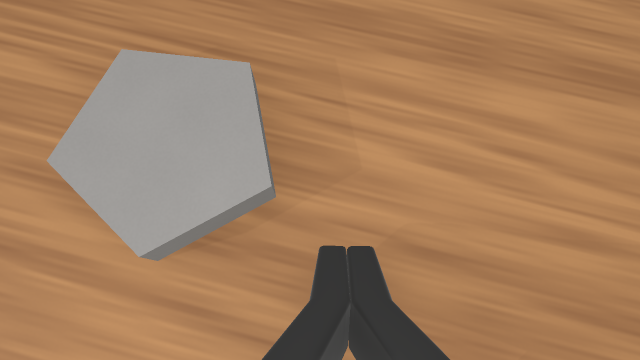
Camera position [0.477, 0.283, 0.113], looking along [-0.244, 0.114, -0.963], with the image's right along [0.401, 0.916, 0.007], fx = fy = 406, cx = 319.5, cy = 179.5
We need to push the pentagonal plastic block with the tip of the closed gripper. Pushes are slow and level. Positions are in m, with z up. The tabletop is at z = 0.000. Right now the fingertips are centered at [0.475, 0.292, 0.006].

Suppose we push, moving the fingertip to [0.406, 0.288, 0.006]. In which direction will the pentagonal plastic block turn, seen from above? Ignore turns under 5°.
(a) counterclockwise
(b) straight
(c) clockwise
a

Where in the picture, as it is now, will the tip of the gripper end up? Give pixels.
[236, 61]
